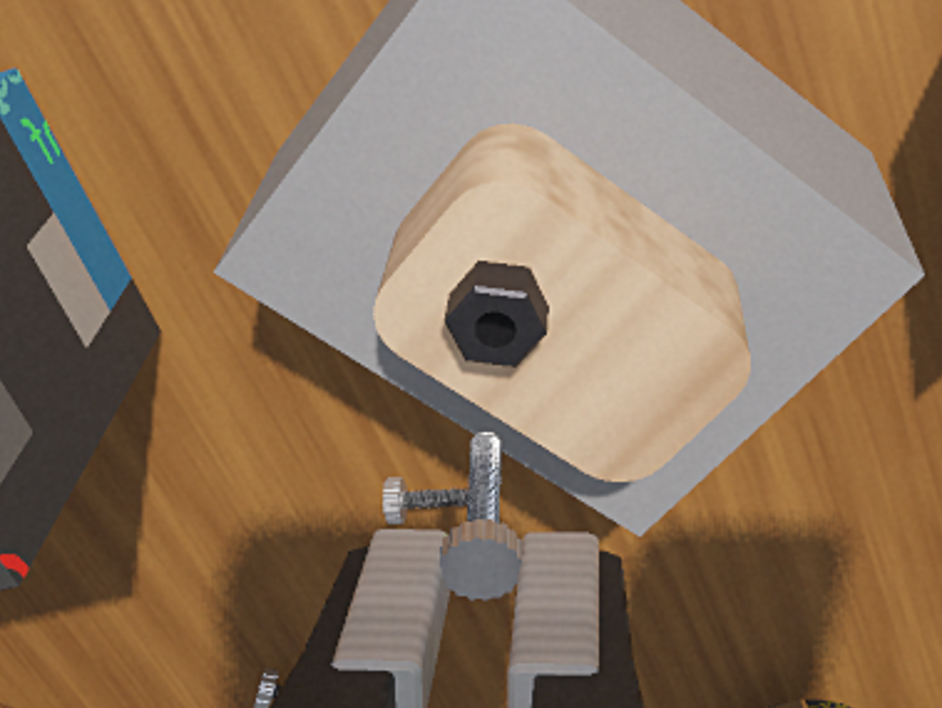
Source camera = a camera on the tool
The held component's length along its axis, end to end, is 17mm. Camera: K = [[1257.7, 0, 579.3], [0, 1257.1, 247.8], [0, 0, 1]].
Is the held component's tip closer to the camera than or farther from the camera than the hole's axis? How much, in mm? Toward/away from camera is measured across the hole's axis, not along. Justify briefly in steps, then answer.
Tip at [486, 443], hole at [495, 329]
Gap along the axis ≈ 6.8 mm
Pushed straight in, it lands at [491, 401]
Its miss has a component of 71.3 px farther from the camera
Scale that way ≈ 8.2 px/mm
Offset = 71.3 / 8.2 = 8.7 mm
Answer: 8.7 mm farther

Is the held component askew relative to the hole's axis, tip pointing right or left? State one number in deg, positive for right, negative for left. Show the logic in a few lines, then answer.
Tip at [486, 443]
10 mm back along its center line: [483, 513]
If it were straight, that would be at [477, 512]
The difference has a component of 6.3 px right
At about 11.1 px/mm, that's 6.3 / 11.1 = 0.6 mm
Its rear end leans asin(0.6 / 10) = 3° that way, so its tip points left
Answer: -3

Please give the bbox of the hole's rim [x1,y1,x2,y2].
[474, 311, 516, 347]

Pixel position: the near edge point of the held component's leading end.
[487, 431]

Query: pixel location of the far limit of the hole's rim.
[493, 347]

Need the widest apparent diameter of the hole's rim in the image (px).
42

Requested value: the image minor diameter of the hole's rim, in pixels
35

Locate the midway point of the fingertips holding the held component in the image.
[486, 562]

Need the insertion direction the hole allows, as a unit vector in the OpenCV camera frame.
[0.02, -0.49, 0.87]

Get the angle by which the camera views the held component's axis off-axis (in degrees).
38
